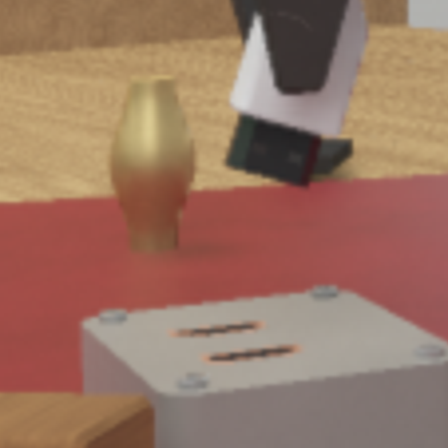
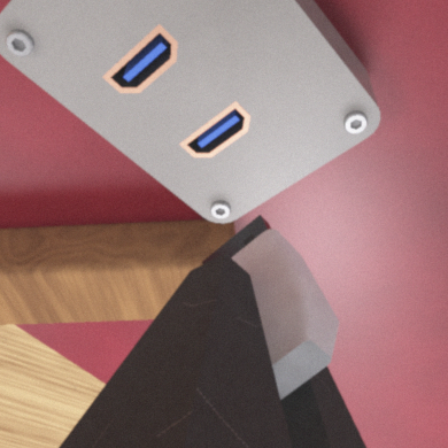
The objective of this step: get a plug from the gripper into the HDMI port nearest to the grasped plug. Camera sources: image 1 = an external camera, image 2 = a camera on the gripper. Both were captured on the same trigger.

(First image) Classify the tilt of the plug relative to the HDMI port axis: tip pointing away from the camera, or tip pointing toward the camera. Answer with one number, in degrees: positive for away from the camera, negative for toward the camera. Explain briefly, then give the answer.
If it were straight, the plug would be seen about 82° from end-on
It's seen about 88° from end-on
Its tail end leans 88 - 82 = 6° away from the camera, so its tip points toward the camera
So: -6

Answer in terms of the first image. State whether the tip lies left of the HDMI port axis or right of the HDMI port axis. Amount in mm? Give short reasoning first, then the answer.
Tip at (266, 178), HDMI port at (253, 354)
Gap along the axis ≈ 29.1 mm
Pushed straight in, it lands at (269, 361)
Its miss has a component of 15.8 px right
Scale that way ≈ 6.27 px/mm
Offset = 15.8 / 6.27 = 2.5 mm
So: 2.5 mm right

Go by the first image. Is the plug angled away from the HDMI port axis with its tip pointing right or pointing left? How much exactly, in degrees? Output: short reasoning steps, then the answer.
Tip at (266, 178)
10 mm back along its center line: (284, 117)
If it were straight, that would be at (265, 115)
The difference has a component of 19.2 px right
At about 6.24 px/mm, that's 19.2 / 6.24 = 3.1 mm
Its tail end leans asin(3.1 / 10) = 18° that way, so its tip points left
So: 18 deg left

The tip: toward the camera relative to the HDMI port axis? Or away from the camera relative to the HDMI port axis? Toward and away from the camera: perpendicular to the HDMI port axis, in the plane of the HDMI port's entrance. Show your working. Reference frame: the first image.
The first image: tip at (266, 178), HDMI port at (253, 354)
The second image: tip at (237, 244), HDMI port at (218, 134)
Let g be the gap along the axis, d the offset away from the first image's camera, and s the offset to the right in the first image
s ≈ 2.5 mm
In the first image it looks 27.1 mm out along the axis: 0.98 g + 0.21 d = 27.1
In the second image it looks 19.8 mm out along the axis: 0.57 g - 0.71 d - 0.42 s = 19.8
Solving: g = 29.0 mm, d = -6.1 mm
So: Toward

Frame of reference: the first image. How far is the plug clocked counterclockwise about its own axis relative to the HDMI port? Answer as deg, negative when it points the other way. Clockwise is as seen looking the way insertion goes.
-4

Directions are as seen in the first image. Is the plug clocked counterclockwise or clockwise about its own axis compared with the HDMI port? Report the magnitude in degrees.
4 deg clockwise
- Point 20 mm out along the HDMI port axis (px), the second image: (213, 194)
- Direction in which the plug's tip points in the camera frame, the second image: [-0.24, -0.51, 0.82]
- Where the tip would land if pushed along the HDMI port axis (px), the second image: (240, 150)
